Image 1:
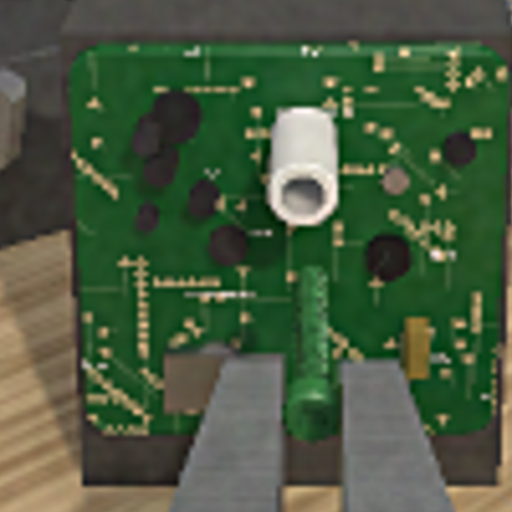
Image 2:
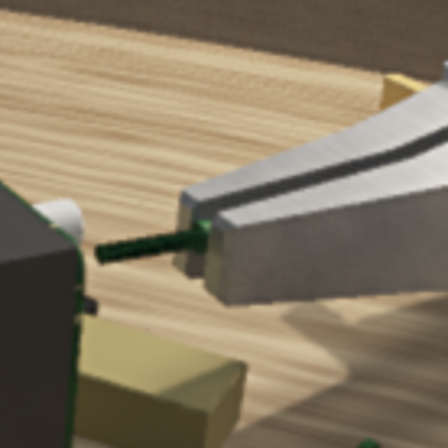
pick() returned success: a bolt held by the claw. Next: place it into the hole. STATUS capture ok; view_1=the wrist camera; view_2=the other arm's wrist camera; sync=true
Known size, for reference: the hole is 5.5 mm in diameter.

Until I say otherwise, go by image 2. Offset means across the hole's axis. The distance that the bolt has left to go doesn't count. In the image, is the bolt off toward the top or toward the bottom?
Bottom

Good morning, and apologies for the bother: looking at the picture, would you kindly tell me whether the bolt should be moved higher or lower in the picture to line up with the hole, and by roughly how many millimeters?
Higher, by 6.1 mm

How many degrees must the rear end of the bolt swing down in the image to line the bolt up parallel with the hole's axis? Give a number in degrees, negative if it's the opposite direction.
-2

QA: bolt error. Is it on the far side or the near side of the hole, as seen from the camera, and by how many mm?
Far side, 4.6 mm
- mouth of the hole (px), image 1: (303,196)
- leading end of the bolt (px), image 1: (311,280)
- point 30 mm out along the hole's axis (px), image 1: (301,344)
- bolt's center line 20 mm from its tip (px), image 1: (311,392)
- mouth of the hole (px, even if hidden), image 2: (72,224)
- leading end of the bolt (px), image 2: (99,254)
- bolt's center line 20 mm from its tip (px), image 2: (191,239)
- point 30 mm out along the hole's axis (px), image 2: (214,197)
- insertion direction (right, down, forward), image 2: [-0.91, 0.17, -0.37]
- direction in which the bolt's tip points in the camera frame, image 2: [-0.91, 0.13, -0.39]
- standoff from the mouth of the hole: 6.6 mm
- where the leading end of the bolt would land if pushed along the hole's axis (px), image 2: (67,261)
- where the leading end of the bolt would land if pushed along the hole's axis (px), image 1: (311,250)

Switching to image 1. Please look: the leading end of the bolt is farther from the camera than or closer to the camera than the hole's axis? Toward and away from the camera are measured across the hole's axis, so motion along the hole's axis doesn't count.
farther

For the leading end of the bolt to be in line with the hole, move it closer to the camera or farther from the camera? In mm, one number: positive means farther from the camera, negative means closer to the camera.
-7.5
